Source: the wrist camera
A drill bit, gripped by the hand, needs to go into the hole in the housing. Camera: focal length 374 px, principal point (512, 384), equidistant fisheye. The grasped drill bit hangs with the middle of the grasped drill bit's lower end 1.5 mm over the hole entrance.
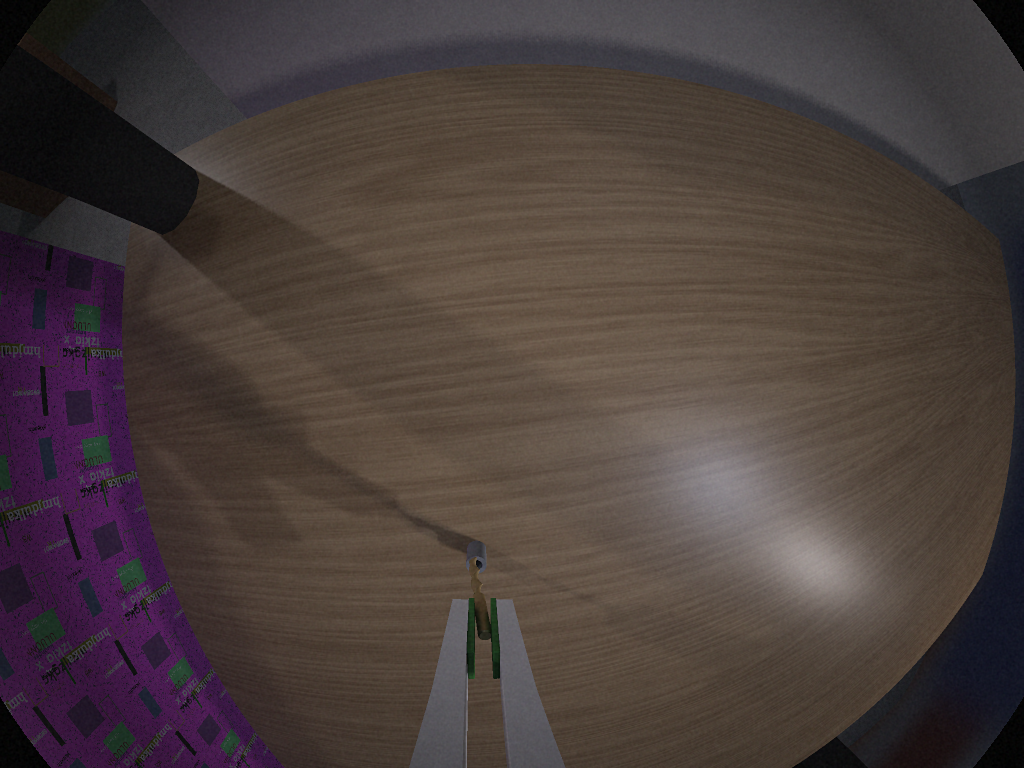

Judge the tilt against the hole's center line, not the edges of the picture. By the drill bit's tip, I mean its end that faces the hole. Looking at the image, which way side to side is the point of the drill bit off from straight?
Left
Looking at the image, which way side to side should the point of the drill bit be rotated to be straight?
Right
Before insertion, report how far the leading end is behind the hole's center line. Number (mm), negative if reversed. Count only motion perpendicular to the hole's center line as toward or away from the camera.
-3.8
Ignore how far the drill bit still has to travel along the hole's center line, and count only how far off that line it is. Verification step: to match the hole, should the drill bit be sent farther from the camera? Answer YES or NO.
YES
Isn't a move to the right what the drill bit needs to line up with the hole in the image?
Yes
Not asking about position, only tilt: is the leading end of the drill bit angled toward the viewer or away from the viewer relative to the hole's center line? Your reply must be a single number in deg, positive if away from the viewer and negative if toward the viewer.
0
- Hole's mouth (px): (476, 565)
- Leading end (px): (473, 560)
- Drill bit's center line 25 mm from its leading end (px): (476, 584)
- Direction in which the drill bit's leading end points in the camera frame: [-0.17, -0.04, 0.99]
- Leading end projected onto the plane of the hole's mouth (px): (473, 559)
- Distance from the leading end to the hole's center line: 4.2 mm
